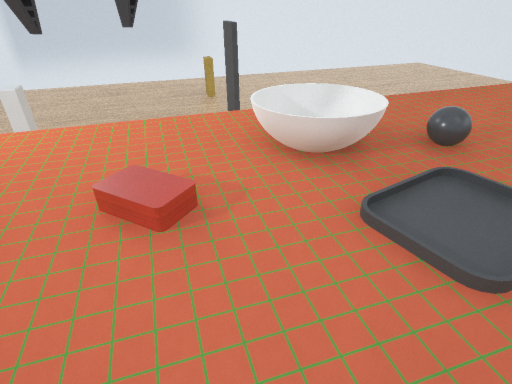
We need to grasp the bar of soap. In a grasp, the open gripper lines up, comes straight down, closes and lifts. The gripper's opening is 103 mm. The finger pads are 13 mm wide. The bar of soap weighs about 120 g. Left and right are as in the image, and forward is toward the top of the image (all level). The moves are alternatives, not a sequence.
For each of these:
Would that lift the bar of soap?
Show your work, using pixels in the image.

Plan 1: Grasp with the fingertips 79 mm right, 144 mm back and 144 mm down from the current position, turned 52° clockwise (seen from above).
Open fingertips: (86, 221) and (202, 212)
Their height above the table: 17 mm
Way in: clear.
The fingers overlap it by 10 mm from their tips.
They meet a corner or a slope.
That's too steep for friction to hold.
Answer: No.

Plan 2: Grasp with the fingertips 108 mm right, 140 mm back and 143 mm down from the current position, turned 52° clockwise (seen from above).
Open fingertips: (120, 218) and (234, 209)
Their height above the table: 17 mm
Way in: clear.
The fingers overlap it by 9 mm from their tips.
They only catch its edge, so the first finger pushes it aside.
Answer: No.

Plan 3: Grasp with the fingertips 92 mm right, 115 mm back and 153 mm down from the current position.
Open fingertips: (127, 235) and (201, 186)
Their height above the table: 8 mm
Way in: clear.
The fingers overlap it by 19 mm from their tips.
Width at the pads: 59 mm
Once gripped, the pads press on it head-on.
Weight: about 120 g
Center of mass: (146, 195), 31 mm horizontally from the middle of where it's gripped
The pads can hold that.
Answer: Yes.

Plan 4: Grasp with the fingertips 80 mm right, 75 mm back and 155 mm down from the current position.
Open fingertips: (129, 212) and (196, 171)
Their height above the table: 6 mm
Way in: a finger hits the bar of soap at (116, 194).
Answer: No.

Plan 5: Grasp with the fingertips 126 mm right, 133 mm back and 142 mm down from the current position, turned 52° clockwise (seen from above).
Open fingertips: (142, 212) and (253, 204)
Their height above the table: 19 mm
Way in: a finger hits the bar of soap at (141, 204).
Answer: No.

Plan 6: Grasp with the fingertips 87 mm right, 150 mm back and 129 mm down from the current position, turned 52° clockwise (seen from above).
Open fingertips: (88, 212) and (209, 203)
Their height above the table: 31 mm
Way in: clear.
Between the pads: nothing. They close 4 mm short of it.
Answer: No.
